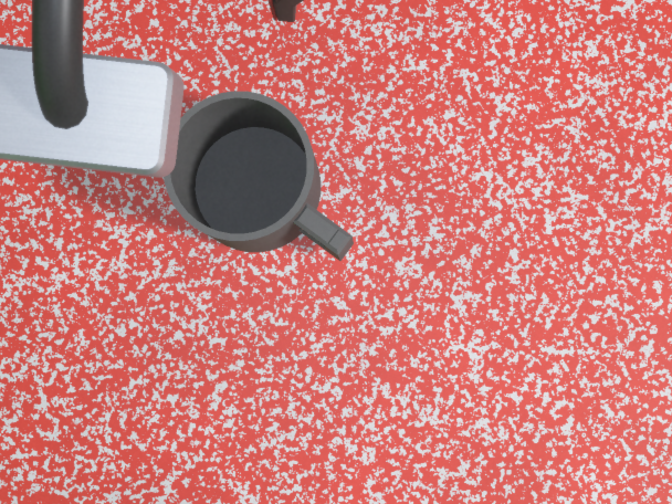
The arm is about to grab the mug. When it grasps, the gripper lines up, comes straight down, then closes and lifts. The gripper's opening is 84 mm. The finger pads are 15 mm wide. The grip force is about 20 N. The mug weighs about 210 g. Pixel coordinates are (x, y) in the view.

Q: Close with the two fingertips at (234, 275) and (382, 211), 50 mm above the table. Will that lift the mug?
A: Yes.
